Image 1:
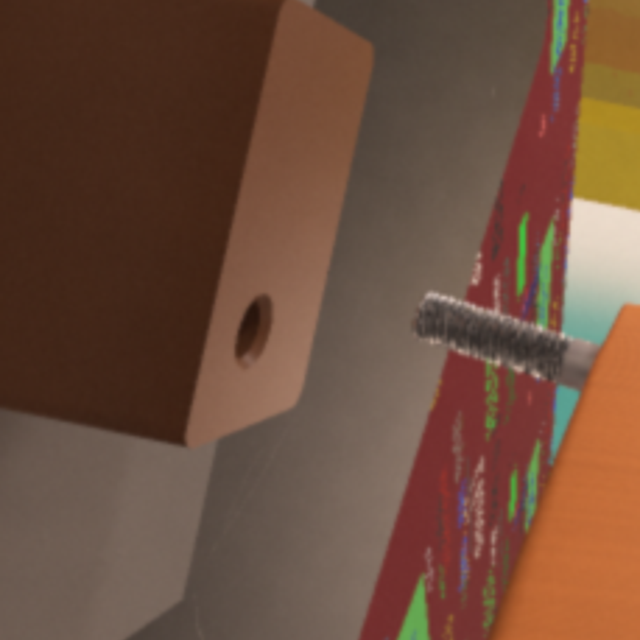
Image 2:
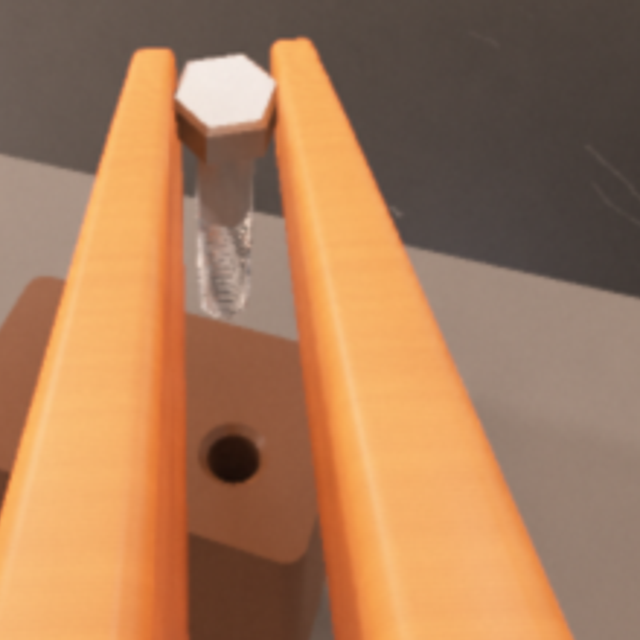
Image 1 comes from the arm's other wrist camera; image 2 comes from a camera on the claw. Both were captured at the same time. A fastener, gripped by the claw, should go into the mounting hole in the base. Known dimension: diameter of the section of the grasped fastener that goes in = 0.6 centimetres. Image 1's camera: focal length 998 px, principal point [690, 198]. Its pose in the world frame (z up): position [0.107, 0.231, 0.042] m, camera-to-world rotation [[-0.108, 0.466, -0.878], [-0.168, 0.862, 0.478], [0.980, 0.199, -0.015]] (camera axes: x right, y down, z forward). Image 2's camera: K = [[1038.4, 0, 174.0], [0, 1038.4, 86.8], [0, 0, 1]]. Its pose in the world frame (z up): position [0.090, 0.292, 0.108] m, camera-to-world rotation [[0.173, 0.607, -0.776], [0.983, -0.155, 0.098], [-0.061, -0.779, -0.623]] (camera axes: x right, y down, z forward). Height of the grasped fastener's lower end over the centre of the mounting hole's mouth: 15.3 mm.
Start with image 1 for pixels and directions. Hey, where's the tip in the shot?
[423, 314]
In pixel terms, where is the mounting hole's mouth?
[254, 331]
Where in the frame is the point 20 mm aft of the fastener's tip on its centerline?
[578, 364]
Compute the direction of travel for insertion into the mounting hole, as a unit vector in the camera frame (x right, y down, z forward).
[-0.98, -0.20, 0.01]
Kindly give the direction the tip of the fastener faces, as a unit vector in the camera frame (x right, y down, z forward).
[-0.95, -0.27, 0.15]
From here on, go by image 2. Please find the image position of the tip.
[223, 297]
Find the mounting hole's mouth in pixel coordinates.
[233, 454]
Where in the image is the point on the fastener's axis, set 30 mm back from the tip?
[225, 136]
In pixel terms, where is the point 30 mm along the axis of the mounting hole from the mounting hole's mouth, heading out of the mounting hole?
[225, 288]
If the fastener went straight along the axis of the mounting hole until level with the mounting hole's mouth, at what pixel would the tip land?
[227, 375]
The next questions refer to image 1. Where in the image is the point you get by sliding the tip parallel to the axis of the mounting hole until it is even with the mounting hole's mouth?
[299, 289]
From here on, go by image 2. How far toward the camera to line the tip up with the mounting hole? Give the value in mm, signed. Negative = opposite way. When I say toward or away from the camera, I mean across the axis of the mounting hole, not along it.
11.1
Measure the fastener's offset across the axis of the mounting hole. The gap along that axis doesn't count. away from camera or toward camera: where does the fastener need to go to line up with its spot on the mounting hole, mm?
toward camera, 11.1 mm
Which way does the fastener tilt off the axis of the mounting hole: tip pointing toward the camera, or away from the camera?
Away
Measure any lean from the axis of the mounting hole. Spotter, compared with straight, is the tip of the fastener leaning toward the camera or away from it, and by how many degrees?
Away from the camera, 9°
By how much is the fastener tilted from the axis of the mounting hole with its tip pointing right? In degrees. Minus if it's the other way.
-2
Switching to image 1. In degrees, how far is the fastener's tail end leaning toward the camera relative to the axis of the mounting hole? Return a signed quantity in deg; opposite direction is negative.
7
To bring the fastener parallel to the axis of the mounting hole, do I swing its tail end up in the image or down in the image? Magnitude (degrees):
Up, 6°
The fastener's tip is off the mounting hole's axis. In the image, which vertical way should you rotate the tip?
Down
